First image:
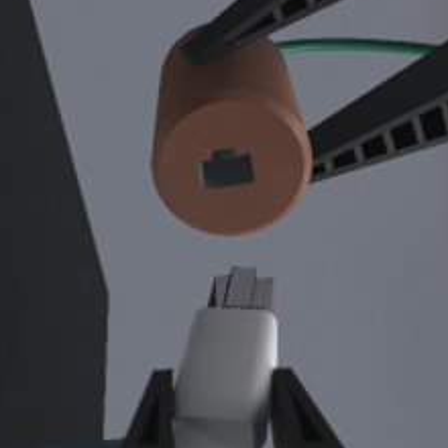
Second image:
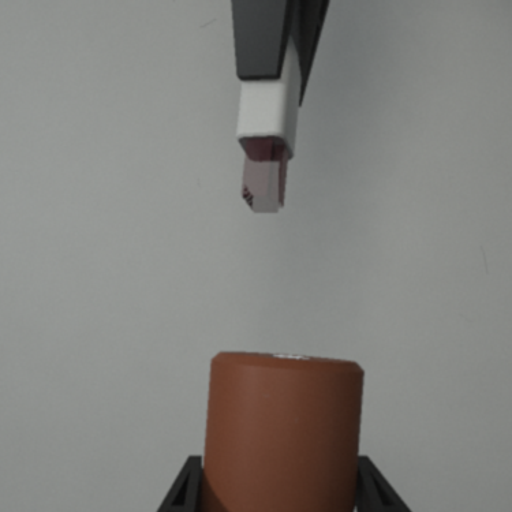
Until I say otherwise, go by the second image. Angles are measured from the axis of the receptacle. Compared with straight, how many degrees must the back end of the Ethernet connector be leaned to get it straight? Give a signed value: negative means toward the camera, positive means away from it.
-9.2°

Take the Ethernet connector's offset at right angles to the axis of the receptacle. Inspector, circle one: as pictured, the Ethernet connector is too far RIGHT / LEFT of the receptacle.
Left
